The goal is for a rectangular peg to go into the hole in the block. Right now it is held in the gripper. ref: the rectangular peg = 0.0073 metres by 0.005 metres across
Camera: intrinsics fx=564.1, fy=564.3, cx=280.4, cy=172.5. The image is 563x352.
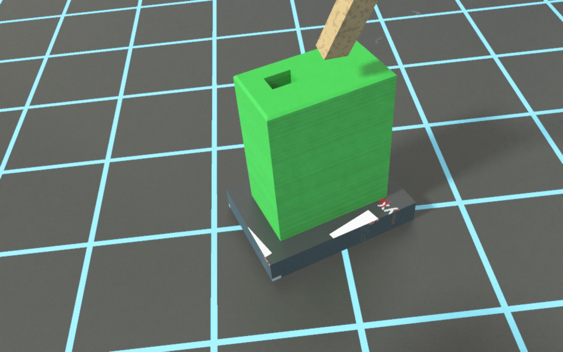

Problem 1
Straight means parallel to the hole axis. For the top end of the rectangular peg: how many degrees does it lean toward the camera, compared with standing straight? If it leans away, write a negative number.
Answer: +16°

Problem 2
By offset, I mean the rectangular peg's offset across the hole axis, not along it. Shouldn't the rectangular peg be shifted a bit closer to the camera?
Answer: No

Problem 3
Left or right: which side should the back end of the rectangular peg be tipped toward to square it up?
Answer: Left

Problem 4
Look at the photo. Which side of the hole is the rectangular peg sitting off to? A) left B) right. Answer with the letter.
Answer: B

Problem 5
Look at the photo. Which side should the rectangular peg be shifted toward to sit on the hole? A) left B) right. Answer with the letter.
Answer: A

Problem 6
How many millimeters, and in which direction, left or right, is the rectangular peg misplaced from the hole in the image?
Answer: 13.8 mm, right
